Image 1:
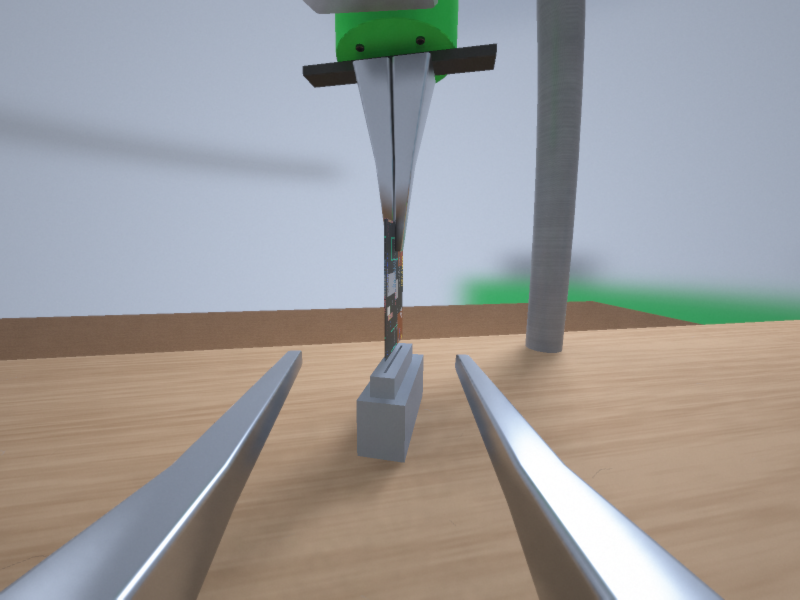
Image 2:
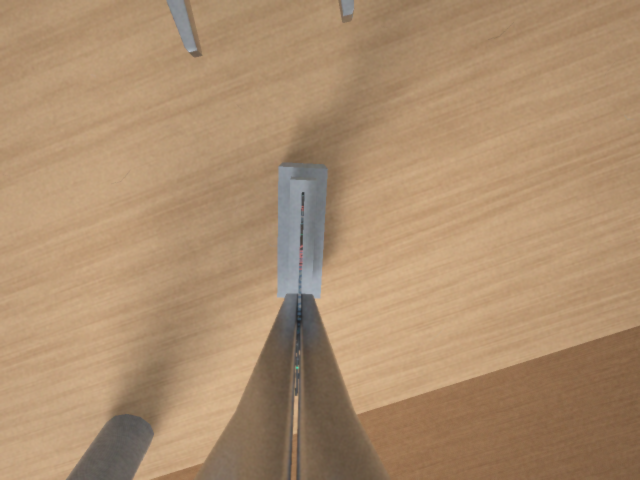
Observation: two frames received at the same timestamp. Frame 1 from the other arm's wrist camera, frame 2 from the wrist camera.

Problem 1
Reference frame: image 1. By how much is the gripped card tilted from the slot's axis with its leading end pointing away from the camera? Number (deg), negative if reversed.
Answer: 0.0
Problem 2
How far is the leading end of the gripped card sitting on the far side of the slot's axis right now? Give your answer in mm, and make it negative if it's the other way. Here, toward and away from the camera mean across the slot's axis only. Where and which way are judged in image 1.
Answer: 0.0
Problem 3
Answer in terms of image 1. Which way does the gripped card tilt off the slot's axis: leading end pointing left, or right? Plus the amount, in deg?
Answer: 0.0°
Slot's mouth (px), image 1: (394, 357)
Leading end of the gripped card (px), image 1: (394, 347)
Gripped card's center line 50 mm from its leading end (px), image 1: (394, 276)
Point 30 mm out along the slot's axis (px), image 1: (394, 316)
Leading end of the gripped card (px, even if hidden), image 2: (301, 241)
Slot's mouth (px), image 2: (301, 237)
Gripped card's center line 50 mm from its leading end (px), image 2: (300, 278)
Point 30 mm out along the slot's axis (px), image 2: (301, 255)
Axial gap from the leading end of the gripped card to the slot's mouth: 7.2 mm
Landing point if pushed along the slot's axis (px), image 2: (301, 237)
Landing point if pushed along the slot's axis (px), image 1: (394, 357)
